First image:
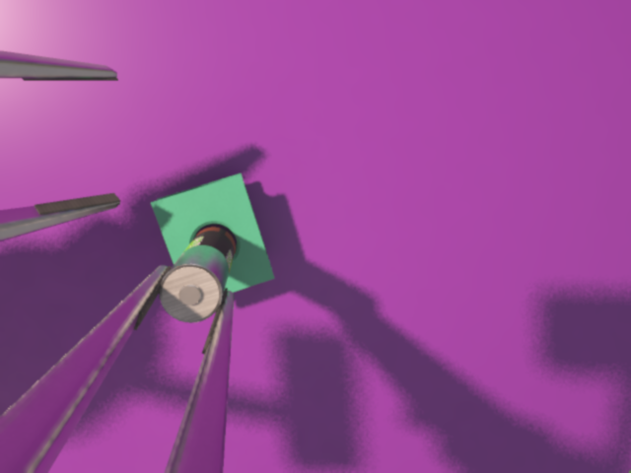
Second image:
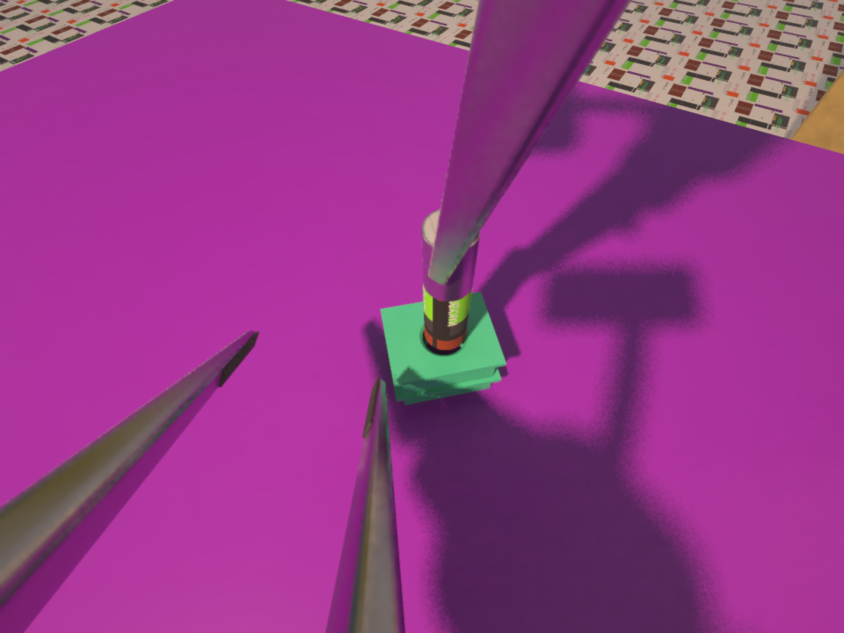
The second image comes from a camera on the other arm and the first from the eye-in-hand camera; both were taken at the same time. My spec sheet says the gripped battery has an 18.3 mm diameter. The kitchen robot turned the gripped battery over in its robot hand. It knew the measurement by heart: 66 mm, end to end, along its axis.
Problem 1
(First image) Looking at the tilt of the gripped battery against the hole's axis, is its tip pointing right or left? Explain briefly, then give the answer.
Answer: Tip at (214, 247)
50 mm back along its center line: (197, 280)
If it were straight, that would be at (205, 278)
The difference has a component of 8.2 px left
At about 3.14 px/mm, that's 8.2 / 3.14 = 2.6 mm
Its back end leans asin(2.6 / 50) = 3° that way, so its tip points right
Answer: right

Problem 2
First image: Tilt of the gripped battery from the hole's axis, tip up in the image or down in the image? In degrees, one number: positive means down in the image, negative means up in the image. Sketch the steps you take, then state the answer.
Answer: Tip at (214, 247)
50 mm back along its center line: (197, 280)
If it were straight, that would be at (205, 278)
The difference has a component of 0.8 px down in the image
At about 2.96 px/mm, that's 0.8 / 2.96 = 0.3 mm
Its back end leans asin(0.3 / 50) = 0° that way
Answer: 0

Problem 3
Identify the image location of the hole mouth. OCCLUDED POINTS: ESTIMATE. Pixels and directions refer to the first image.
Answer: (214, 245)

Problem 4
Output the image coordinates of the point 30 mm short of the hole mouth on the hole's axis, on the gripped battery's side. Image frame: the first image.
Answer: (210, 261)

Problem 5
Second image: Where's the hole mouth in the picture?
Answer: (443, 335)

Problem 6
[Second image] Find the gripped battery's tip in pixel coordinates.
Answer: (445, 331)

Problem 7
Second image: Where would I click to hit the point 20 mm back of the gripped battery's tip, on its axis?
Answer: (446, 307)

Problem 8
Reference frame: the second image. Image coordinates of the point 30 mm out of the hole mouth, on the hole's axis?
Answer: (445, 294)

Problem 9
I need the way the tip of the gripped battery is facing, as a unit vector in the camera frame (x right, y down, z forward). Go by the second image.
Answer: [0.01, 0.52, 0.85]

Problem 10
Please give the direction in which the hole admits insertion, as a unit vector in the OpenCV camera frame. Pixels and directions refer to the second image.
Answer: [0.01, 0.56, 0.83]

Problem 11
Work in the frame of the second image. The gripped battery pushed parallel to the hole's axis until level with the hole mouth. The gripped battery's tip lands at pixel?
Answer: (444, 335)

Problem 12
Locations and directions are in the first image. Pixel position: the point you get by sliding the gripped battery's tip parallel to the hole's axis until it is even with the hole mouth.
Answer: (214, 246)

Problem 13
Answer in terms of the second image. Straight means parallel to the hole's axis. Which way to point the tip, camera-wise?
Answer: Toward the camera.

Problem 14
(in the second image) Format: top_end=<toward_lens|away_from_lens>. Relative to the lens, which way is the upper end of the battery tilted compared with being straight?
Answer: top_end=toward_lens
